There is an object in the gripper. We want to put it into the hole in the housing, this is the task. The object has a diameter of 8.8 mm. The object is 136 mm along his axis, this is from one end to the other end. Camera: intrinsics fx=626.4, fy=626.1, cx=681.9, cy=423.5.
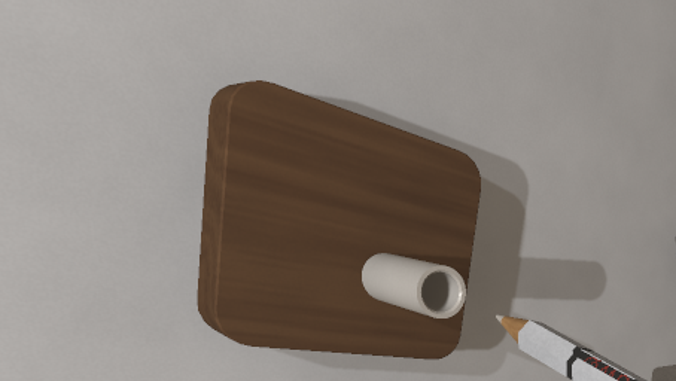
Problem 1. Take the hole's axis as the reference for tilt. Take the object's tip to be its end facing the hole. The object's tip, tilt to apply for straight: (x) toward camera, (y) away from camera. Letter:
y

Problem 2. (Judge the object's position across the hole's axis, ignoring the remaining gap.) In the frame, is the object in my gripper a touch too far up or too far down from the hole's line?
down

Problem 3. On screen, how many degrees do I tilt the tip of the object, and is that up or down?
10.8°, down

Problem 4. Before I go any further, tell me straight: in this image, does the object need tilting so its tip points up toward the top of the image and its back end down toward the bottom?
No

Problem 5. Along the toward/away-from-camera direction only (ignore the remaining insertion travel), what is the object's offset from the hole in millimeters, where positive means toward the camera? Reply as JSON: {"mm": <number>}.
{"mm": 6}

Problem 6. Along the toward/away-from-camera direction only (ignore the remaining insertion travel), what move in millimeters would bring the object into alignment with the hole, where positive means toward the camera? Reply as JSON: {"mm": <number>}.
{"mm": -6}
